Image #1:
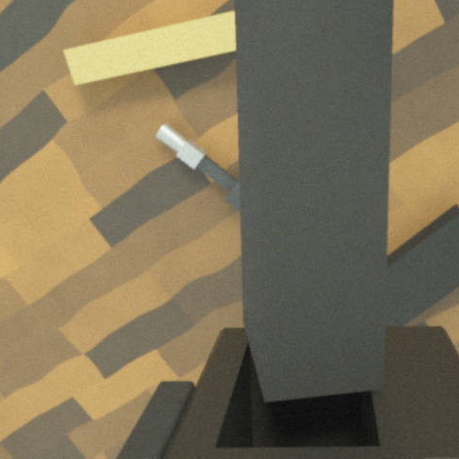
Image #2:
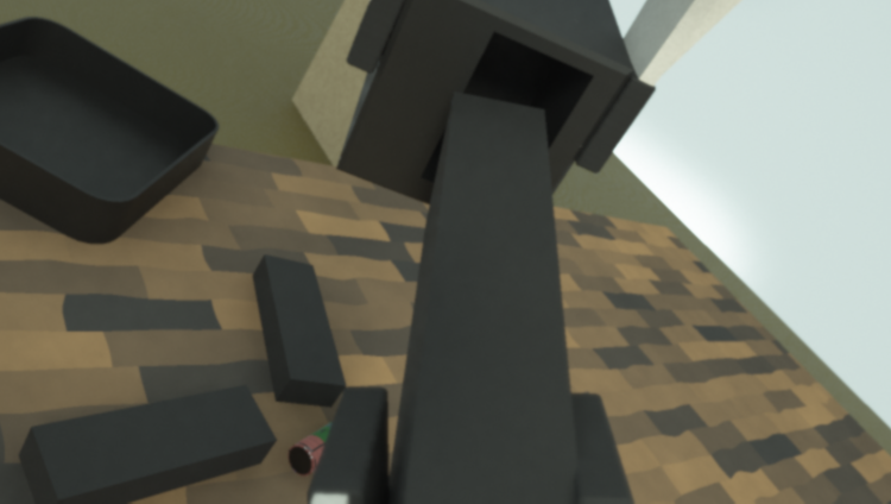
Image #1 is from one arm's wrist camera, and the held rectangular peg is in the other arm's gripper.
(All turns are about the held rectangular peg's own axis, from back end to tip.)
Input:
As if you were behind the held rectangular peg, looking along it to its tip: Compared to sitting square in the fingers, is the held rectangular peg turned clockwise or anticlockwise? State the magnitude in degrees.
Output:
Clockwise, 11 deg

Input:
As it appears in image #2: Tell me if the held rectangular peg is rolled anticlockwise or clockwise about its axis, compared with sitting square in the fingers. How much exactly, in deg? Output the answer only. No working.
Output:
Clockwise, 11 deg
